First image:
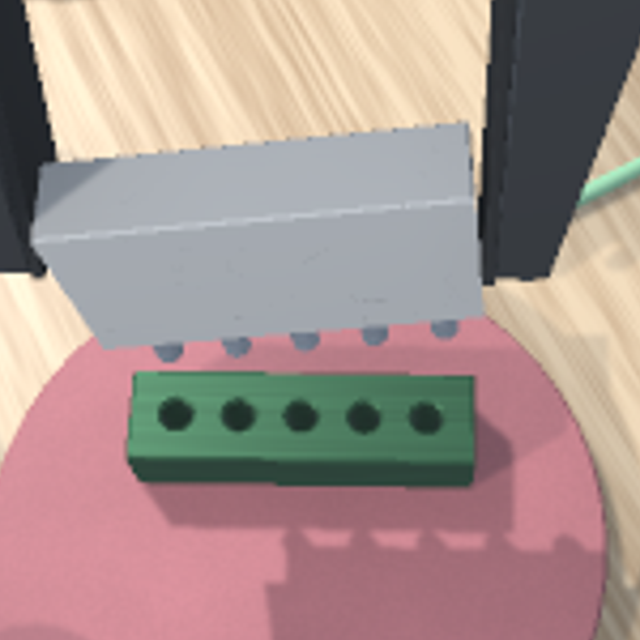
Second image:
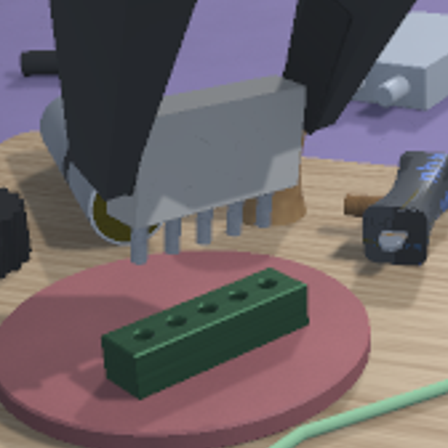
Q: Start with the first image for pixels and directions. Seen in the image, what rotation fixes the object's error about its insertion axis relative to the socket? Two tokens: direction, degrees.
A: clockwise 3.3

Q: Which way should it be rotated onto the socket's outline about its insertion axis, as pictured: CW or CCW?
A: CW

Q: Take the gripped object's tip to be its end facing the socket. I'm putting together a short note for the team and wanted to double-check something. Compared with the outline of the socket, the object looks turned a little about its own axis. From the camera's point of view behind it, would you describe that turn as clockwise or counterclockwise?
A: Counterclockwise

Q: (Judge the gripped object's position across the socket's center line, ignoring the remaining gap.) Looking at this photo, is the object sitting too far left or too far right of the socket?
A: It's sitting too far right.

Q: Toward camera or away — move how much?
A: 2.6 mm toward the camera.

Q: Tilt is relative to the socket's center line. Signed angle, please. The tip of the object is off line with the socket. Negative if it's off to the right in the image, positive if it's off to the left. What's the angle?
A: -5.0°

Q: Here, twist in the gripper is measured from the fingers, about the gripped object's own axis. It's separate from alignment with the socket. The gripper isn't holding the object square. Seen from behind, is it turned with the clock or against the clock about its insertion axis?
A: It's turned against the clock.

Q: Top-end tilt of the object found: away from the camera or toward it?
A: The top end is tilted 5.3° away from the camera.

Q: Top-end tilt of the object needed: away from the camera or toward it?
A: The top end needs tilting 5.3° toward the camera.
